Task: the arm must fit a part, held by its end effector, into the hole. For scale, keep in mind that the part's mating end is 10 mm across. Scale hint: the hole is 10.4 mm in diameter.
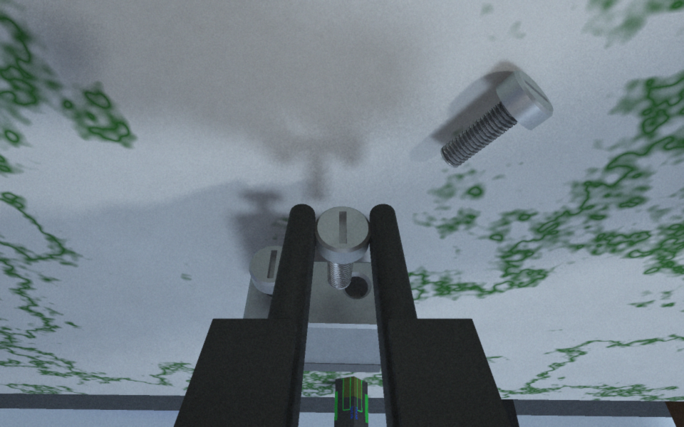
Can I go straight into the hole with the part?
Not yet. Move the part 7 mm to the right and 3 mm away from the viewer. Then push it straight in.
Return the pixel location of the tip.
[339, 279]
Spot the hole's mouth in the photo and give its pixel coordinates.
[356, 285]
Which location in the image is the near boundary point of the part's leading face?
[338, 289]
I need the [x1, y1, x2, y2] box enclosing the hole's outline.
[344, 274, 368, 296]
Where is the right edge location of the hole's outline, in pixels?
[368, 286]
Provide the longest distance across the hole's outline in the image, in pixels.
24 px
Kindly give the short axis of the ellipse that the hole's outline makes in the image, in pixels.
21 px
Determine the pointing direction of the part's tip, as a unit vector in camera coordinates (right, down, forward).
[-0.04, 0.61, 0.79]
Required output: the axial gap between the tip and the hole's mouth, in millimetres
11 mm
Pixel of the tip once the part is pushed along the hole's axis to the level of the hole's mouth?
[339, 291]
